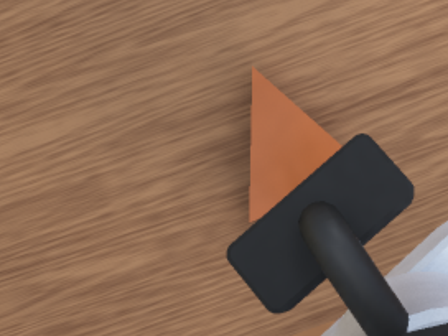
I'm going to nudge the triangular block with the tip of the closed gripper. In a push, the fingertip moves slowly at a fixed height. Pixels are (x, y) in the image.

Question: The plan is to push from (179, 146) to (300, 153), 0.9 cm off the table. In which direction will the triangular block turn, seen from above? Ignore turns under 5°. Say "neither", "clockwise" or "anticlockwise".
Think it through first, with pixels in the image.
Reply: In the image, it goes mostly right.
The center of mass is at (290, 152).
The push's line passes through the center of mass.
Pushing right, through the center of mass, slides it with almost no turn.
Answer: neither
